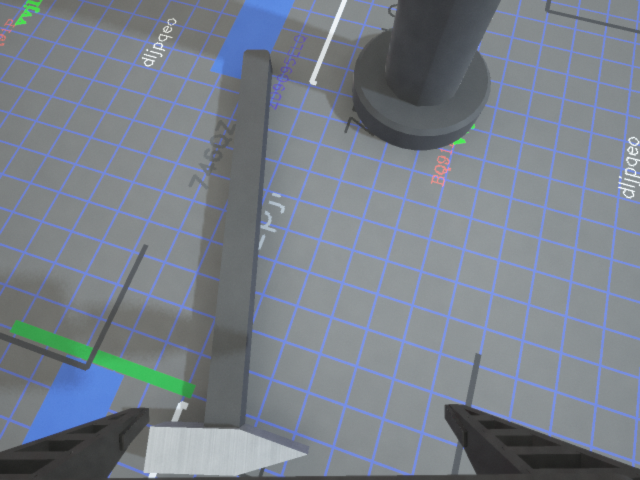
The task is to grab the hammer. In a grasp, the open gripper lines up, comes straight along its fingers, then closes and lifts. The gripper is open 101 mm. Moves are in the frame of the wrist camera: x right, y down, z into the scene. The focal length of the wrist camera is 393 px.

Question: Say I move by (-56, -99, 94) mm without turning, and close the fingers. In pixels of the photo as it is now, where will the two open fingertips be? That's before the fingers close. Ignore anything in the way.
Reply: (123, 172) and (296, 169)

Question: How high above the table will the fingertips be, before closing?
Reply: 28 mm

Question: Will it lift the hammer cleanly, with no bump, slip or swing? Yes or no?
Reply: No

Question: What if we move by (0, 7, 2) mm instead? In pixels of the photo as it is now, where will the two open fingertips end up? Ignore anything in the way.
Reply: (152, 433) and (442, 429)

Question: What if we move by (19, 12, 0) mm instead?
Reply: (206, 449) and (501, 446)
